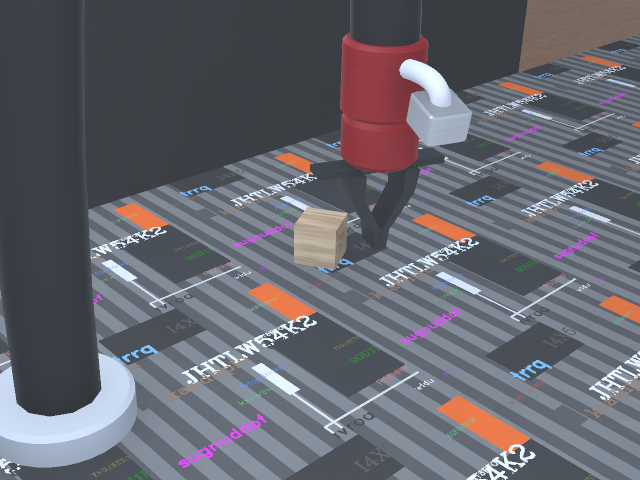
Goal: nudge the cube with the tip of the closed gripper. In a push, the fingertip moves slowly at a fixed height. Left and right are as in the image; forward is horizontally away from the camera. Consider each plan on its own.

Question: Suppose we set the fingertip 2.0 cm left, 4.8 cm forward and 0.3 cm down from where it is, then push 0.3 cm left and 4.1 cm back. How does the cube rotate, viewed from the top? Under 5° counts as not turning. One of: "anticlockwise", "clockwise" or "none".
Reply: clockwise

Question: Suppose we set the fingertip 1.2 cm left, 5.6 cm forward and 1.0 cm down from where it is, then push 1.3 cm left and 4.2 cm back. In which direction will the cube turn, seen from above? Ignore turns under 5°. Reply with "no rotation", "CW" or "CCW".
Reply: CW

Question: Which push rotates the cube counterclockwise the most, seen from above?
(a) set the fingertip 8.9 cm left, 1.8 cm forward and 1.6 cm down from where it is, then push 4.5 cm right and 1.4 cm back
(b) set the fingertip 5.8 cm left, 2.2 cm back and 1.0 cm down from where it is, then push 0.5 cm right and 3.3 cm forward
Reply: (a)

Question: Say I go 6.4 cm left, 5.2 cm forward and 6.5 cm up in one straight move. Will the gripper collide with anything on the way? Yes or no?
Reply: No

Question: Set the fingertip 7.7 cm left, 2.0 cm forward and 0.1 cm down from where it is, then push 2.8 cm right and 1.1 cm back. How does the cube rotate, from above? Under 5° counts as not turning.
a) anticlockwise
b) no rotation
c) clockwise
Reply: a

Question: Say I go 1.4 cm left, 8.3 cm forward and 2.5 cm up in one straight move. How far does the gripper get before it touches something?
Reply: All the way

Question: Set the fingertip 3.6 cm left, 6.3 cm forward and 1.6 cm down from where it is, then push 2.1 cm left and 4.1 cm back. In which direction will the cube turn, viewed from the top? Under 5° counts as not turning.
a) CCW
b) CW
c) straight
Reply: a

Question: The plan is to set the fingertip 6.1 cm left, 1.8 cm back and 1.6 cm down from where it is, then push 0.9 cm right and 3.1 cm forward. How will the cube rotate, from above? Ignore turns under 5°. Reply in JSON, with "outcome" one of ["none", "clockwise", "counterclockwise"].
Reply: {"outcome": "clockwise"}

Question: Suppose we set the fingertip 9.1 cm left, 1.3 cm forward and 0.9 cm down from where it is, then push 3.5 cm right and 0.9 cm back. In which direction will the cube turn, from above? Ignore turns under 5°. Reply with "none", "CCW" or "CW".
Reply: CCW

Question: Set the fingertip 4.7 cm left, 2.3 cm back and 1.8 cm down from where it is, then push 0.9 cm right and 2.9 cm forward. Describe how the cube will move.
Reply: It slides, and turns counterclockwise by about 40° (seen from above).

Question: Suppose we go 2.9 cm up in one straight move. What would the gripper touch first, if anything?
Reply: Nothing
